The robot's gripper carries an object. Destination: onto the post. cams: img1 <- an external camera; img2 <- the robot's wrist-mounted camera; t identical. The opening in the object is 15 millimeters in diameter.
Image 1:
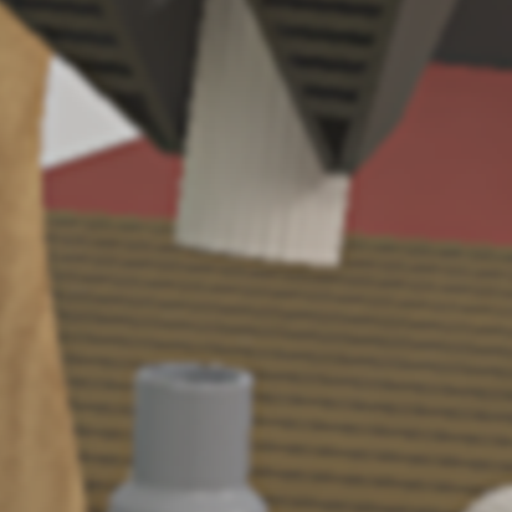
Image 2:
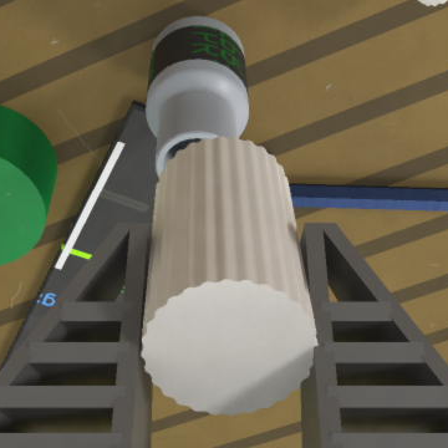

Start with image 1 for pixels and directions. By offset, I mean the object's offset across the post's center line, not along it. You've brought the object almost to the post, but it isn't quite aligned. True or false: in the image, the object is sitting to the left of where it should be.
False
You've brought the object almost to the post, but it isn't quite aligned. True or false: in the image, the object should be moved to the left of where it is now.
True
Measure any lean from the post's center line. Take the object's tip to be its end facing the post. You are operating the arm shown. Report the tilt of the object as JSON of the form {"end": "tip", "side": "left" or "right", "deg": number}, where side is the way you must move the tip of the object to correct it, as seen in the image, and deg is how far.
{"end": "tip", "side": "right", "deg": 4}
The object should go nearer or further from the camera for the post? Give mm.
Nearer, 2.8 mm.
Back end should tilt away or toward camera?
toward
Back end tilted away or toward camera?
away
